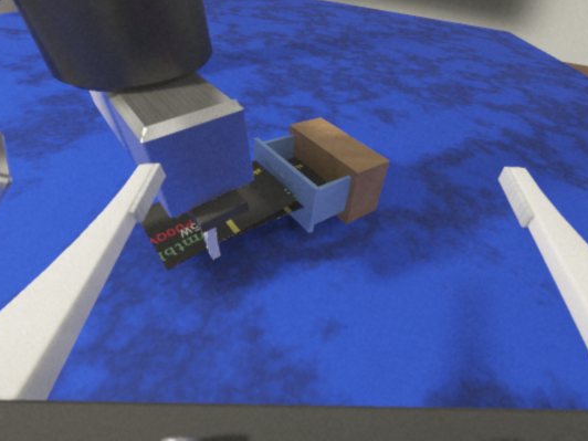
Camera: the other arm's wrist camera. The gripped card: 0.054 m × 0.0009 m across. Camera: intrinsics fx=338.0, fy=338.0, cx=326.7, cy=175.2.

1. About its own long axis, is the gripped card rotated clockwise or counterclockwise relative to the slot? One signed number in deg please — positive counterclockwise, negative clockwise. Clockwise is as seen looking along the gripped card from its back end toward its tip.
0
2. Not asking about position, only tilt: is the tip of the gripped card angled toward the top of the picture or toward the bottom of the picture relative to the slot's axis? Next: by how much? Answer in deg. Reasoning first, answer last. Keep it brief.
Tip at (276, 178)
50 mm back along its center line: (208, 210)
If it were straight, that would be at (207, 201)
The difference has a component of 9.0 px toward the bottom of the picture
At about 1.62 px/mm, that's 9.0 / 1.62 = 5.6 mm
Its back end leans asin(5.6 / 50) = 6° that way, so its tip points toward the top of the picture
=> 6° up
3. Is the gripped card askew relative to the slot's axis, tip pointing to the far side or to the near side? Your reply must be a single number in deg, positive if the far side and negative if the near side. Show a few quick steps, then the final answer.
If it were straight, the gripped card would be seen about 61° from end-on
It's seen about 67° from end-on
Its back end leans 67 - 61 = 6° to the far side, so its tip points to the near side
=> -6
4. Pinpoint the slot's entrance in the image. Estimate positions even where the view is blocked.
(281, 174)
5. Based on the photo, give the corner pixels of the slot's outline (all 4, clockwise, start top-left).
(259, 154), (305, 193), (304, 197), (259, 157)
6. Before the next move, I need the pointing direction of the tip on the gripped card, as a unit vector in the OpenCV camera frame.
[0.76, -0.40, 0.51]
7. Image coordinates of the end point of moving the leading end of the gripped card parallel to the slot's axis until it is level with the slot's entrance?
(280, 177)
